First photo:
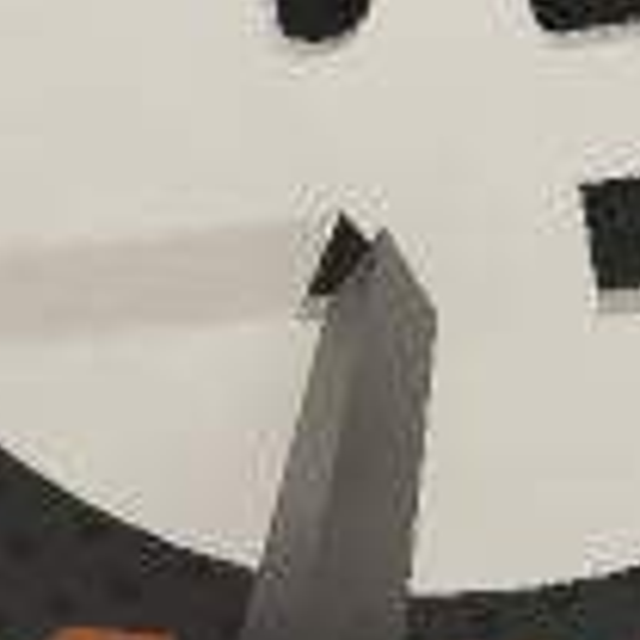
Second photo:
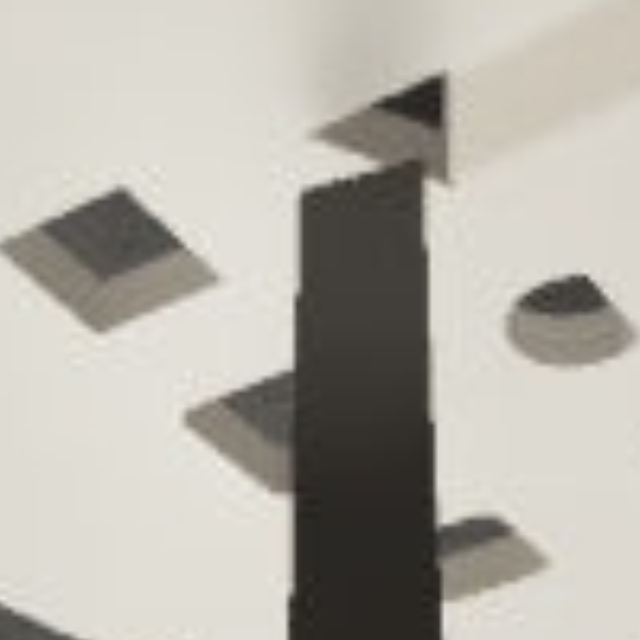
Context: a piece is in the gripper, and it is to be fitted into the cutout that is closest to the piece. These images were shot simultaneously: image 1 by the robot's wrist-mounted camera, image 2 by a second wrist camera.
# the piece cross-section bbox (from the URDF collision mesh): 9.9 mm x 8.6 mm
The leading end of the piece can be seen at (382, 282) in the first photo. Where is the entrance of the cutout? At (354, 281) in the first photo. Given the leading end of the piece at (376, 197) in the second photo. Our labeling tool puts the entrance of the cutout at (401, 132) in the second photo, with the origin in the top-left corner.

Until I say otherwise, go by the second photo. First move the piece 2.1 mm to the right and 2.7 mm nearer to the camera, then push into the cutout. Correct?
Not yet. Twist the piece 10° anticlockwise, as seen from its tail end. Then make that move, and guide it straight in.
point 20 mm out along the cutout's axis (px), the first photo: (326, 377)
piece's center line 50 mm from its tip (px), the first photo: (325, 585)
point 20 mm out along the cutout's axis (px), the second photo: (412, 342)
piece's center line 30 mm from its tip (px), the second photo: (380, 545)
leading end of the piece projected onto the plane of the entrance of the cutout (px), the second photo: (374, 158)
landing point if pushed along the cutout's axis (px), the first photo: (386, 265)
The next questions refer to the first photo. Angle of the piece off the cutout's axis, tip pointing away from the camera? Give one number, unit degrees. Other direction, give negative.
1
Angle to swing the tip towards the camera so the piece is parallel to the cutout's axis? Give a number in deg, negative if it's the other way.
1
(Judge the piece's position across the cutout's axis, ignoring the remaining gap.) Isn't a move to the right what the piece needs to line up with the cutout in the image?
No
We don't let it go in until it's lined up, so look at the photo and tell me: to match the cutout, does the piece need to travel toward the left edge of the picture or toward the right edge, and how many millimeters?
Toward the left edge, 2.4 mm
